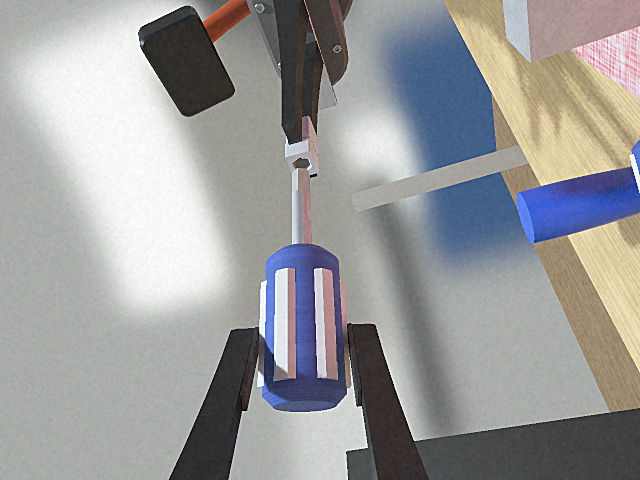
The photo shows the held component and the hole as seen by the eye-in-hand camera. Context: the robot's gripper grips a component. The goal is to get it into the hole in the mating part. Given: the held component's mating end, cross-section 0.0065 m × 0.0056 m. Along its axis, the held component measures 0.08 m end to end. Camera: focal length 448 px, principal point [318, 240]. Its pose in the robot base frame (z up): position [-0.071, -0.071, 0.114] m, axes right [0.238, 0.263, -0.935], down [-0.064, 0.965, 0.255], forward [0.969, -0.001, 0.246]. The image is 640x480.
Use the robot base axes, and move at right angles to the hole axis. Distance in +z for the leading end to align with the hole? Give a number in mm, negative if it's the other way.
0

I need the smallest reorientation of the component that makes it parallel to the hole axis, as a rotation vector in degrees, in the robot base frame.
[-3, -3, 11]

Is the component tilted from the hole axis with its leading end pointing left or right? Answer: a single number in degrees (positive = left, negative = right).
1

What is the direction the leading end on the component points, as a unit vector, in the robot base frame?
[0.53, -0.85, -0.07]

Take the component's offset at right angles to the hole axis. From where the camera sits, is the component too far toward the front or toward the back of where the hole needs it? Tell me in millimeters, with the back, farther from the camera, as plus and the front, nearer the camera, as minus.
-2 mm

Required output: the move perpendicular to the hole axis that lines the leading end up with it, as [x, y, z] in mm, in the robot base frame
[1.5, 1.4, 0.3]

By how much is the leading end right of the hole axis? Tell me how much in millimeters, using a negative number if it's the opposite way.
0

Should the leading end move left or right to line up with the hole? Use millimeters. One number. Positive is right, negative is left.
0

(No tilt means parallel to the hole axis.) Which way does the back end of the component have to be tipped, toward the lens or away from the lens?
Toward the lens

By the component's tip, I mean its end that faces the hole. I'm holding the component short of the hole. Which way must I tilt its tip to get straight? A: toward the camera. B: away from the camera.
B
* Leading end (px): [300, 172]
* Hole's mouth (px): [302, 165]
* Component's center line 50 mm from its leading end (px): [303, 301]
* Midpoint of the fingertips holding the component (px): [303, 332]
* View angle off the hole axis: 39 deg
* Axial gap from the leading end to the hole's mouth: 7 mm
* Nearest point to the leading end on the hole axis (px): [302, 176]
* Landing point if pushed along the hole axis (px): [300, 160]
